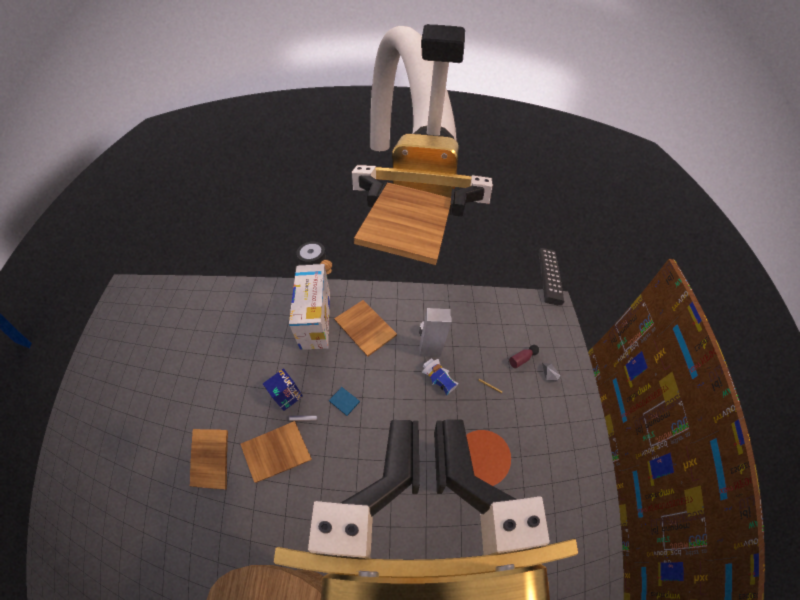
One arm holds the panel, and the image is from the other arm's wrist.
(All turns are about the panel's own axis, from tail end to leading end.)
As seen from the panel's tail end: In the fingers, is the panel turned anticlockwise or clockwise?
Anticlockwise
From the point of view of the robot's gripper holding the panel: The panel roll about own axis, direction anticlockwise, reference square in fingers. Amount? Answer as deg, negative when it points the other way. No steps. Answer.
7.5
